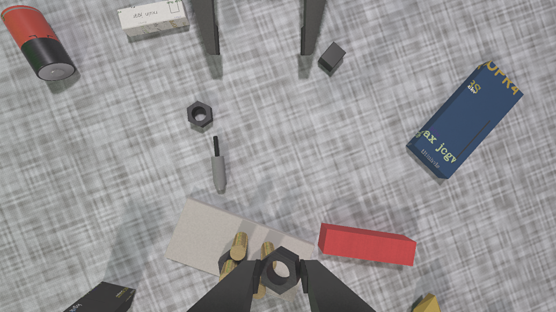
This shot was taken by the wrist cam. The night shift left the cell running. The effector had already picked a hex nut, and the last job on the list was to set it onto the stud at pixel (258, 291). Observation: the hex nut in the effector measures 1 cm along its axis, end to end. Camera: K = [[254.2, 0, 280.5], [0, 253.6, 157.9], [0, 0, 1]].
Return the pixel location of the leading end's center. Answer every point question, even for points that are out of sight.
(283, 265)
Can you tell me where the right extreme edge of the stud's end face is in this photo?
(265, 290)
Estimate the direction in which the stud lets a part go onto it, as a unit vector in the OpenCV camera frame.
[-0.08, 0.00, 1.00]
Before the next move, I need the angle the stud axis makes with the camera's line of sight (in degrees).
27.8 degrees
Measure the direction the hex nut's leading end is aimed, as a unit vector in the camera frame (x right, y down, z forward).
[0.29, 0.03, 0.96]
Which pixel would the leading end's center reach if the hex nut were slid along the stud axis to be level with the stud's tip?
(277, 238)
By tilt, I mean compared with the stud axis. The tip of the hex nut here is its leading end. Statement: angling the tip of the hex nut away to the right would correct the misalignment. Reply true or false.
false
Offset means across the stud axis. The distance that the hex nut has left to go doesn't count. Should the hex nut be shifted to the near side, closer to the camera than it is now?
No
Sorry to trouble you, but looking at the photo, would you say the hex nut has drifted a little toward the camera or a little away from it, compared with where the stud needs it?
toward
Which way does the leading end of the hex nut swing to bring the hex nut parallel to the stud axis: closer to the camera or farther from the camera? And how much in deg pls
Closer, 3.5 degrees
